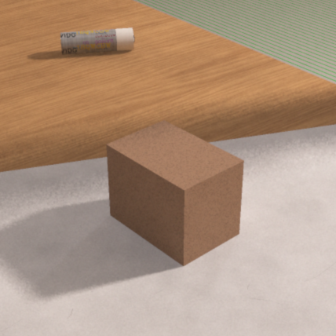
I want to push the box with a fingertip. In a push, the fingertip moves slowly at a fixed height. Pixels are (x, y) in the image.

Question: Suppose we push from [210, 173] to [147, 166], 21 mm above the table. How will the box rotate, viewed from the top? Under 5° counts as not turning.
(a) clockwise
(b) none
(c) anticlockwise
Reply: c
